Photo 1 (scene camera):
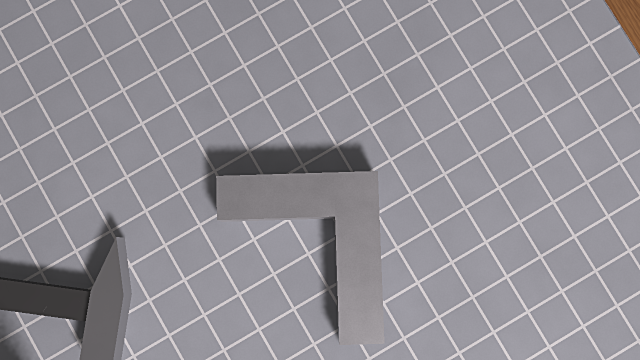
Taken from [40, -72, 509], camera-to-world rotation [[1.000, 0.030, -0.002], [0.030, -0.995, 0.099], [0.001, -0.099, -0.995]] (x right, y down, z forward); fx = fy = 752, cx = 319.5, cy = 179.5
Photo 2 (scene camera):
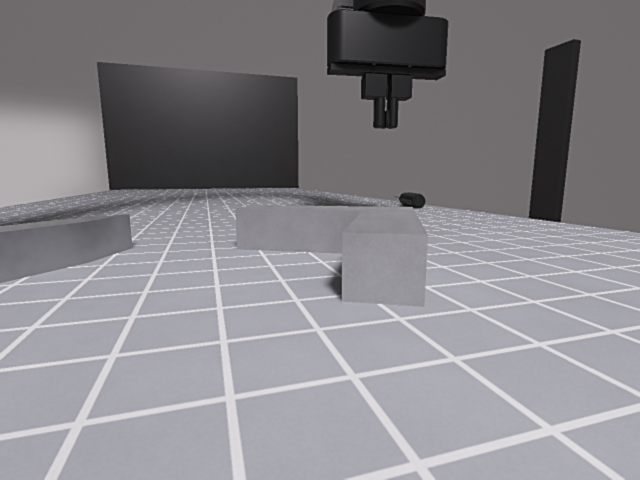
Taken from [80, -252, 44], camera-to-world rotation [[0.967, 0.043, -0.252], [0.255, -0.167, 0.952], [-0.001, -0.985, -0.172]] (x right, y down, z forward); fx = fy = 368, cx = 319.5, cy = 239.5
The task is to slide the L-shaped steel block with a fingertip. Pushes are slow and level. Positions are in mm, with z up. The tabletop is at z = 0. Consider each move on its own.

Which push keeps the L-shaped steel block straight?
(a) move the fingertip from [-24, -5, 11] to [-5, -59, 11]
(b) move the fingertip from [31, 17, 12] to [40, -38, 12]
(b)

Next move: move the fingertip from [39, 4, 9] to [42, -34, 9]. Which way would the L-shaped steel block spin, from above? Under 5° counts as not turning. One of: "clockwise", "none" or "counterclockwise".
none

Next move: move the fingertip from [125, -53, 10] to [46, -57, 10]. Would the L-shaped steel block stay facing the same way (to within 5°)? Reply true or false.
true
